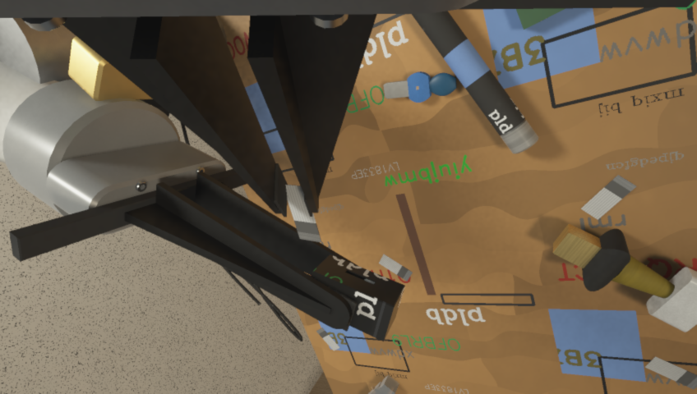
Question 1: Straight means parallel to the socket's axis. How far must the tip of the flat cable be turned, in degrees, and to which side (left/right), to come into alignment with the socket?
21 degrees, left
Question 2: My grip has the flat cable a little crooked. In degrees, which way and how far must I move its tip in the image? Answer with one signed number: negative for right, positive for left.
21°
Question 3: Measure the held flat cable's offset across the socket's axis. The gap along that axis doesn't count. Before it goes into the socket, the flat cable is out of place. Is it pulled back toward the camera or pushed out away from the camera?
Pushed out
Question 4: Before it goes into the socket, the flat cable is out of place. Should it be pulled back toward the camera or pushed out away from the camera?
Pulled back
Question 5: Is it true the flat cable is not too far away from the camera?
No
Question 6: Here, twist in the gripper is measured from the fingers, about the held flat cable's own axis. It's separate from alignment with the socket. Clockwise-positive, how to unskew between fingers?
-29°
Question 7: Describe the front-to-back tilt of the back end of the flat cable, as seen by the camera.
Leaning toward the camera
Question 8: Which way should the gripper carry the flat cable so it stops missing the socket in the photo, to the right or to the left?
It should carry it to the right.
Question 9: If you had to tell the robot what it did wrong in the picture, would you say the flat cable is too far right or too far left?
I'd say it's too far left.
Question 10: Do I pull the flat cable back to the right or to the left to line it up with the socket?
right
